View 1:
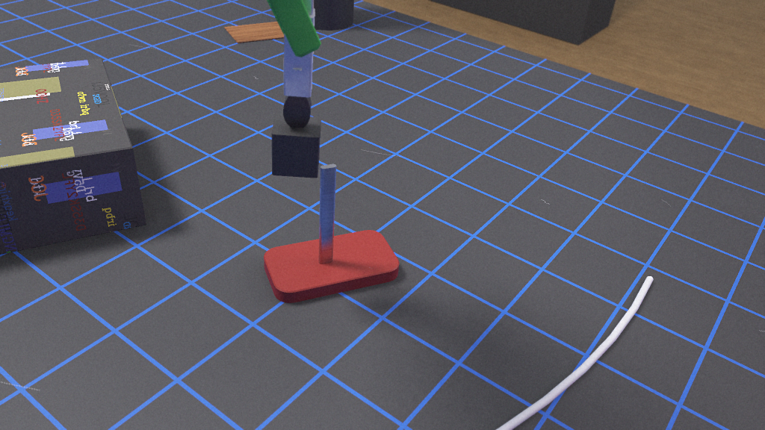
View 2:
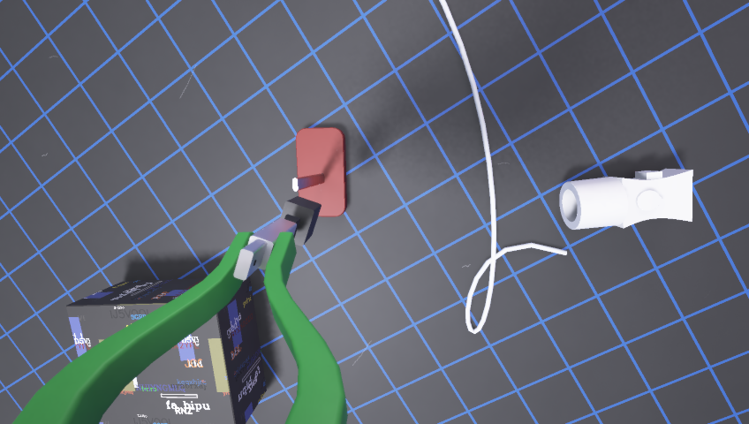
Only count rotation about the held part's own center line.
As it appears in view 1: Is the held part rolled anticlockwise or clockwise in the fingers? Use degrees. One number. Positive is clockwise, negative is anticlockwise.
+19
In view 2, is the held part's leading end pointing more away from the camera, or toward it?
away
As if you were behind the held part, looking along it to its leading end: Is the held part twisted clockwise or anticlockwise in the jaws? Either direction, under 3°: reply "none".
clockwise
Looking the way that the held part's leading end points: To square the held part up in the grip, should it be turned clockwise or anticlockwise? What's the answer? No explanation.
anticlockwise
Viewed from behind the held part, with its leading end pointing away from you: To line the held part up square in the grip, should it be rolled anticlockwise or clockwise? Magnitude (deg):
anticlockwise, 19°
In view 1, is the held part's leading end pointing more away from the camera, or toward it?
away
